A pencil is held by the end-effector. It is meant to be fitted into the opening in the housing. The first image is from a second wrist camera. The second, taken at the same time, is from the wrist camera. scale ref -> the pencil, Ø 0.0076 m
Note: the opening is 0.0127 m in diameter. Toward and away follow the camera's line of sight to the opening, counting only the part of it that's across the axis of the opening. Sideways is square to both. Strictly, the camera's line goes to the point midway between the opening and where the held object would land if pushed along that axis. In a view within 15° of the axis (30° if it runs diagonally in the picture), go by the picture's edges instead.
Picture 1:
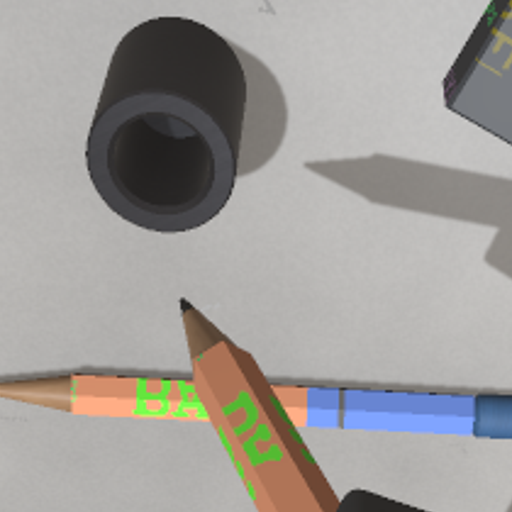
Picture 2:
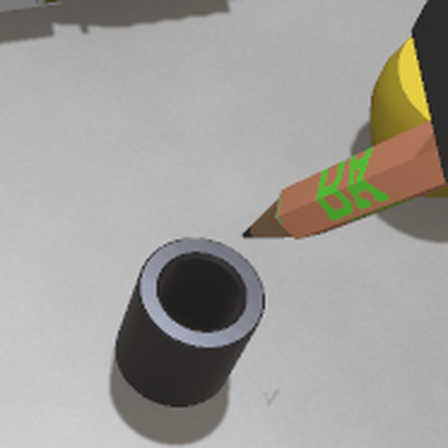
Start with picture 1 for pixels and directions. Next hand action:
Swing the pencil's tail end 19 deg left and 8 deg away from the camera, pivoting on its leading end. Shift the pencil 5.7 mm left. Then guide it straight in.

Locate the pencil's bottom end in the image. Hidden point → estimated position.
[182, 300]

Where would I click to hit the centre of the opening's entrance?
[161, 164]

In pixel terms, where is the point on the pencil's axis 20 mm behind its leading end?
[229, 384]

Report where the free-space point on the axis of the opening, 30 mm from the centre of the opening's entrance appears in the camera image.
[136, 281]

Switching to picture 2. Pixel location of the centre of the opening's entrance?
[201, 291]

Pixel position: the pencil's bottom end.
[244, 235]

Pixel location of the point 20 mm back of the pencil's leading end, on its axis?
[313, 206]

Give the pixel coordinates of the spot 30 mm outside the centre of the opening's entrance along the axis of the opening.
[245, 196]

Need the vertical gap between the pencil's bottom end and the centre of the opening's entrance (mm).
29.2

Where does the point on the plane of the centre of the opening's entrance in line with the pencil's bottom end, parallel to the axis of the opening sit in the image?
[200, 325]

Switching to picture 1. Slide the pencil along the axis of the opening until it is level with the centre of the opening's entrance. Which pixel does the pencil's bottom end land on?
[201, 186]
